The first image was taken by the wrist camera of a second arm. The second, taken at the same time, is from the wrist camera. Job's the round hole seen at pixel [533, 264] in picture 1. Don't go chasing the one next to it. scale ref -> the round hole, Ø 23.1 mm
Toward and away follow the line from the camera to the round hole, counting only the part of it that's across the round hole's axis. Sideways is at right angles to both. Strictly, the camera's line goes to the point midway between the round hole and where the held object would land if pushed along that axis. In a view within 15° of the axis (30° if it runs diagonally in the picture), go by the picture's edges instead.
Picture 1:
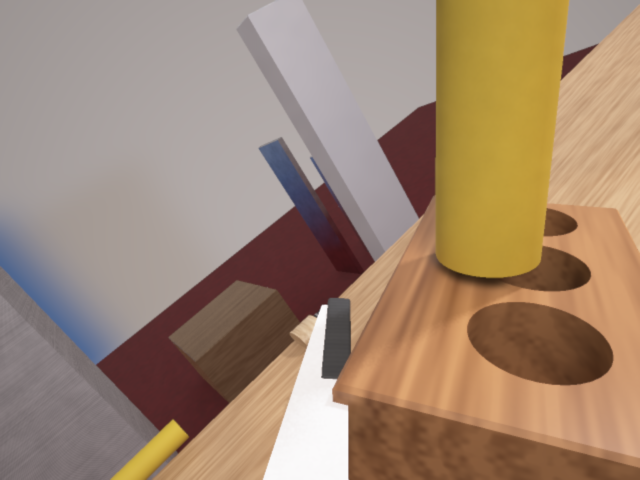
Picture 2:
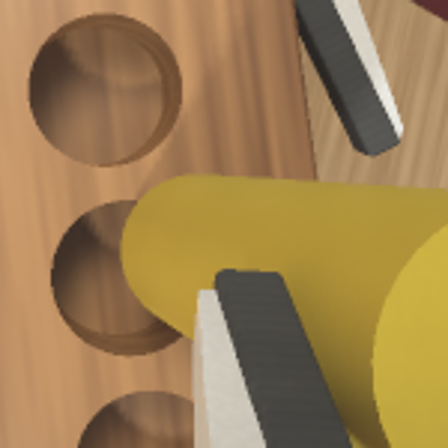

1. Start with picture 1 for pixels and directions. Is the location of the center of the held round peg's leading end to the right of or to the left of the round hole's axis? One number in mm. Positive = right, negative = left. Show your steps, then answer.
Leading end at (486, 253), round hole at (533, 264)
Gap along the axis ≈ 2.9 mm
Pushed straight in, it lands at (485, 265)
Its miss has a component of 47.4 px left
Scale that way ≈ 4.74 px/mm
Offset = 47.4 / 4.74 = 10.0 mm
So: -10.0
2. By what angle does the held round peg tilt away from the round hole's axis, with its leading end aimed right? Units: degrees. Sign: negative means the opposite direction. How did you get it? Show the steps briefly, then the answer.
Leading end at (486, 253)
30 mm back along its center line: (493, 118)
If it were straight, that would be at (502, 118)
The difference has a component of 9.2 px left
At about 5.37 px/mm, that's 9.2 / 5.37 = 1.7 mm
Its tail end leans asin(1.7 / 30) = 3° that way, so its leading end points right
So: 3
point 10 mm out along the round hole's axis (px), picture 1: (540, 224)
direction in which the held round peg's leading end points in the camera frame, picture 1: [0.10, 0.91, 0.41]
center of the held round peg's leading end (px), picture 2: (197, 250)
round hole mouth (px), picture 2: (128, 277)
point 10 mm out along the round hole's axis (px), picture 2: (135, 284)
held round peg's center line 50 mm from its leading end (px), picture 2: (293, 283)
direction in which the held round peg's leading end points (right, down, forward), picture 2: [0.00, 0.06, 1.00]
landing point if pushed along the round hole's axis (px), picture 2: (194, 249)
